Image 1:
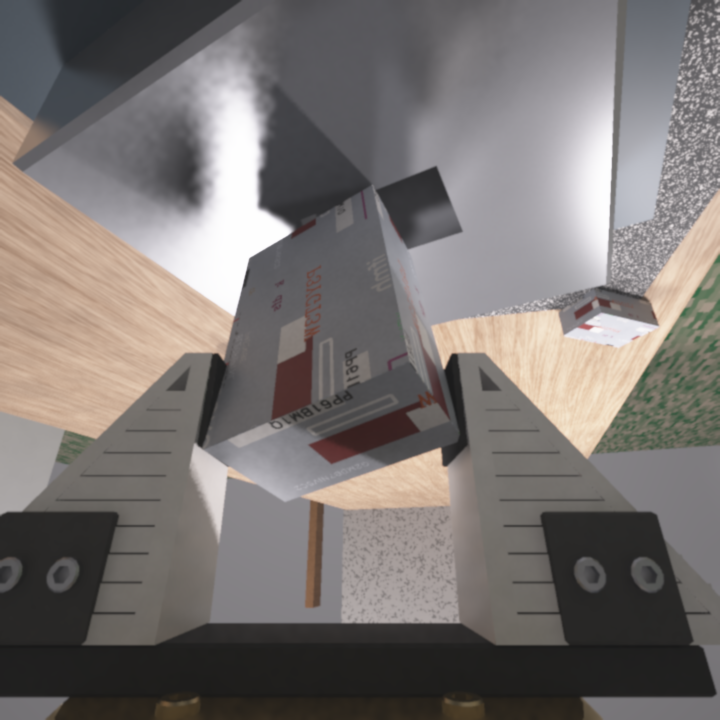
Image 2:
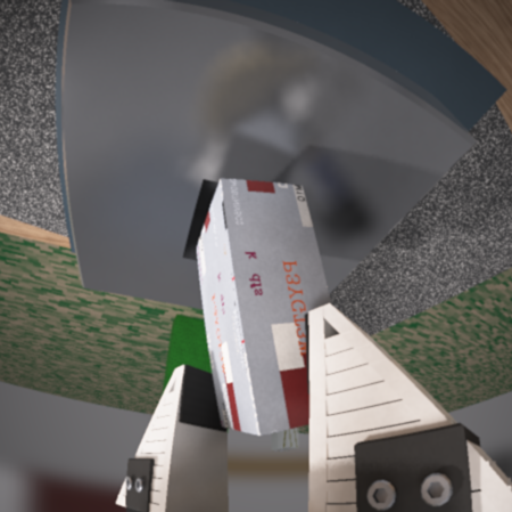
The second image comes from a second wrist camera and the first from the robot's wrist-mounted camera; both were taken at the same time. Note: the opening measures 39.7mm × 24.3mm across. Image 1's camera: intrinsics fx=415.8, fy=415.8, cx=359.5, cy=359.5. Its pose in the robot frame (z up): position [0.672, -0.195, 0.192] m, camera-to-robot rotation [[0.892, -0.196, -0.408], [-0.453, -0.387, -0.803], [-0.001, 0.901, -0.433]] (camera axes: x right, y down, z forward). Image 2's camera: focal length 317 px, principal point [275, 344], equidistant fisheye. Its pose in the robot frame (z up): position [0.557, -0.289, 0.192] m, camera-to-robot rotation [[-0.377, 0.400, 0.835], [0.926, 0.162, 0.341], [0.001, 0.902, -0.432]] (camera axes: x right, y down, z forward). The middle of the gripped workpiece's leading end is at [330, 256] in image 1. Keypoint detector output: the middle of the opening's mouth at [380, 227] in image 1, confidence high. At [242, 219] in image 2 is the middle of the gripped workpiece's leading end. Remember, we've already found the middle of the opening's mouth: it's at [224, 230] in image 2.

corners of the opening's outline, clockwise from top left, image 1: [295, 222], [436, 165], [463, 231], [339, 271]
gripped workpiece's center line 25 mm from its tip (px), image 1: [332, 312]
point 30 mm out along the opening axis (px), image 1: [382, 320]
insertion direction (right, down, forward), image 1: [0.00, -0.90, 0.43]
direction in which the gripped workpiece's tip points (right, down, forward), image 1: [-0.06, -0.70, 0.71]
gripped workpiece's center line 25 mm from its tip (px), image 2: [254, 293]
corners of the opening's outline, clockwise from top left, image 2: [203, 178], [277, 199], [240, 270], [182, 257]
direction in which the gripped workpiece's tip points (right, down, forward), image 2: [-0.17, -0.98, 0.14]
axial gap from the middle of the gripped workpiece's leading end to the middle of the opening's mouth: 7.3 mm
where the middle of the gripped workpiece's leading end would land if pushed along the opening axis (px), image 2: [244, 204]
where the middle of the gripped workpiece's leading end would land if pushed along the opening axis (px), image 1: [331, 236]
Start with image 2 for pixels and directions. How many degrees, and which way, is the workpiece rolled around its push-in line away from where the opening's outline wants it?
2° counterclockwise.
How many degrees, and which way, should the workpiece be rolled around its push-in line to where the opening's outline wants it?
2° clockwise.
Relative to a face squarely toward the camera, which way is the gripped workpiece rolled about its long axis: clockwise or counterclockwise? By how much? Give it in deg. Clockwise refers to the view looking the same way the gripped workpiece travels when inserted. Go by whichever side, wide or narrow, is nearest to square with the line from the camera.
21 degrees clockwise
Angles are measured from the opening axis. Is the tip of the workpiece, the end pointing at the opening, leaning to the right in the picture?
No
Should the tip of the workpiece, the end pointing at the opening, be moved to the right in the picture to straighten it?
Yes
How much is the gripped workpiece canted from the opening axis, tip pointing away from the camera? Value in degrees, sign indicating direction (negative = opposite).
-15
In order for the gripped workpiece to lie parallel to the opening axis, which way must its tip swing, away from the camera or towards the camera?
away
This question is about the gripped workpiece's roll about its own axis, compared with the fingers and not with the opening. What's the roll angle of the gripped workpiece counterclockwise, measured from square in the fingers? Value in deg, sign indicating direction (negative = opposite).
+29
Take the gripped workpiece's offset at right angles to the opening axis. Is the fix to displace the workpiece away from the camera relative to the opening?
Yes
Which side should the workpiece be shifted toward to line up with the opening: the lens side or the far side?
the far side
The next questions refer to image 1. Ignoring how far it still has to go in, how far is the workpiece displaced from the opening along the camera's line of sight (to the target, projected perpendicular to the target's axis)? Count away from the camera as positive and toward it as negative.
+3.8 mm
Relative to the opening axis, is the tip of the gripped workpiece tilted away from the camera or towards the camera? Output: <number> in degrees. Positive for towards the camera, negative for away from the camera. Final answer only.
-20
